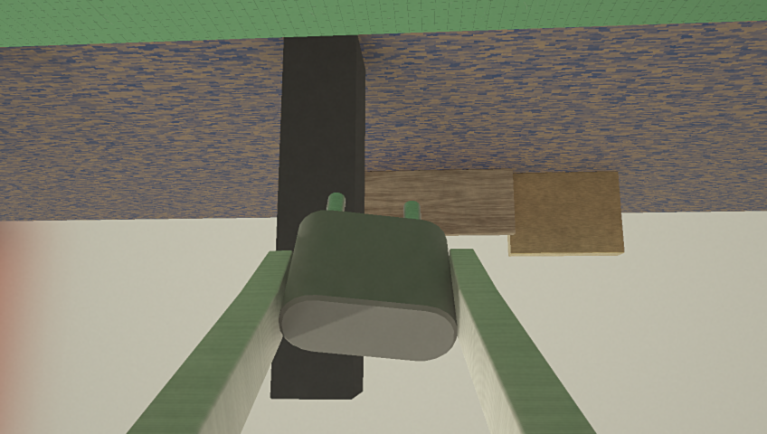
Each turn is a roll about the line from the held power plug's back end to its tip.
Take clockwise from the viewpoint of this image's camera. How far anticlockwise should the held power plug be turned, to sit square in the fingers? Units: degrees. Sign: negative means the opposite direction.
7.5
